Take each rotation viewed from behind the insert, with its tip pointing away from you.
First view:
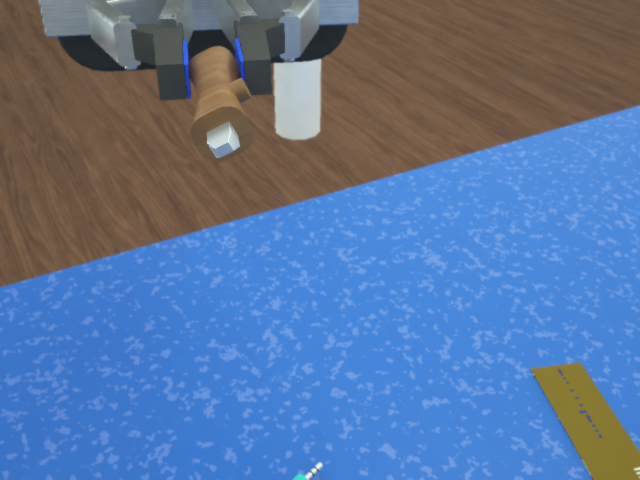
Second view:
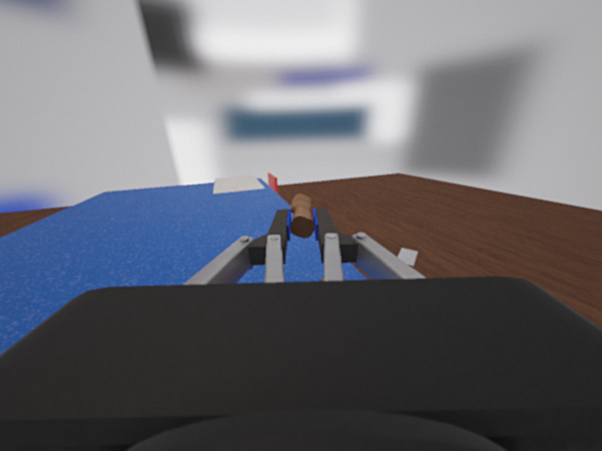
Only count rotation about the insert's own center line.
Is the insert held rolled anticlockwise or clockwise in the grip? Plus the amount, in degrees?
clockwise, 25°

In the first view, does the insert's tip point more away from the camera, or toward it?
toward
